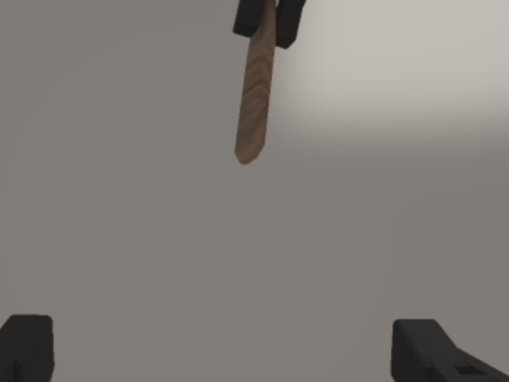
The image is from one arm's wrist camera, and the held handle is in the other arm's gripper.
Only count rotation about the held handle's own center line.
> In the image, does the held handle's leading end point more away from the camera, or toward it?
Toward
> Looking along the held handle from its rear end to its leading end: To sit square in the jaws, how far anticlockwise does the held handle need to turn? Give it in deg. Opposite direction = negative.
-18.0
